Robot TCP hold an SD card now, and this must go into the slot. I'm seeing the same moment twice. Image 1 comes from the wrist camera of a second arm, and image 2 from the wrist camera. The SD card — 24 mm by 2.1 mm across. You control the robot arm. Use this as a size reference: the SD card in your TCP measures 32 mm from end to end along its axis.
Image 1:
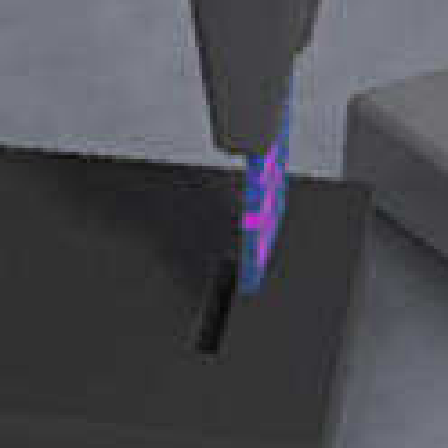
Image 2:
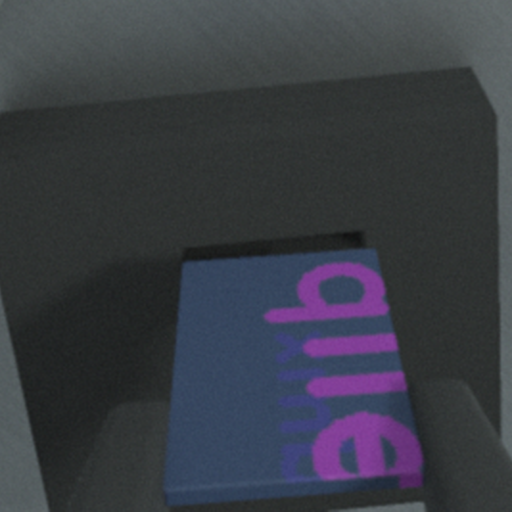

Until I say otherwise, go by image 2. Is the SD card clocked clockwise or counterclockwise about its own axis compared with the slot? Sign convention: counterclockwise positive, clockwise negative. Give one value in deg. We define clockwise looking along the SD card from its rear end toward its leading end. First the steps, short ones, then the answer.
Across its leading end, its midline runs from (183, 268) to (375, 254)
Matched to the slot, that would run from (184, 271) to (375, 252)
So it's rolled about 2° clockwise
Answer: -2
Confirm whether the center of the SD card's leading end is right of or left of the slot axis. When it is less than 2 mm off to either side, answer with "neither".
neither
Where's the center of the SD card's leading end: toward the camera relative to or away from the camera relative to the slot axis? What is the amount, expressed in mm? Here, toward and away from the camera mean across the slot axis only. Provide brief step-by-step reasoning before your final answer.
Image 2: leading end at (279, 261), slot at (272, 250)
Image 1: leading end at (262, 248), slot at (218, 302)
Let g be the gap along the axis, d the offset away from image 2's camera, and s the offset to the right in image 2
s ≈ 0.9 mm
In image 2 it looks 1.3 mm out along the axis: 0.61 g + 0.79 d = 1.3
In image 1 it looks 7.4 mm out along the axis: 0.86 g + 0.08 d - 0.51 s = 7.4
Solving: g = 9.7 mm, d = -5.8 mm
Answer: Toward, 5.8 mm
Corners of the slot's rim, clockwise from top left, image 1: (220, 256), (241, 258), (215, 352), (193, 350)
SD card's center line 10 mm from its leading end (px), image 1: (266, 181)
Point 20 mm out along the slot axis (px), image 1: (223, 170)
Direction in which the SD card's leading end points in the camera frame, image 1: [-0.03, 0.81, 0.59]
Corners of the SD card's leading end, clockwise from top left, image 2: (183, 261), (375, 247), (375, 261), (184, 275)
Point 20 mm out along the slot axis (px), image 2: (278, 361)
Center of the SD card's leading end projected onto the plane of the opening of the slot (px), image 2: (276, 214)
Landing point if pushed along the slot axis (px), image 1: (259, 311)
